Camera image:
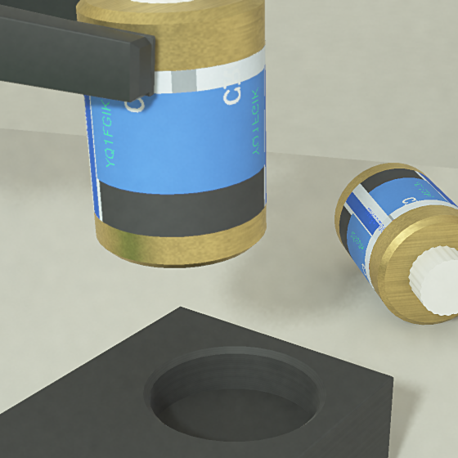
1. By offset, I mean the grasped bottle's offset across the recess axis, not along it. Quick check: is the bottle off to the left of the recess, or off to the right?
It's off to the left.
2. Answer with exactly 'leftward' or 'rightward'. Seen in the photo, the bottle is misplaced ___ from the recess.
leftward
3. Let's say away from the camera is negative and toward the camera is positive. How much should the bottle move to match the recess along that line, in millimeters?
+4.9 mm
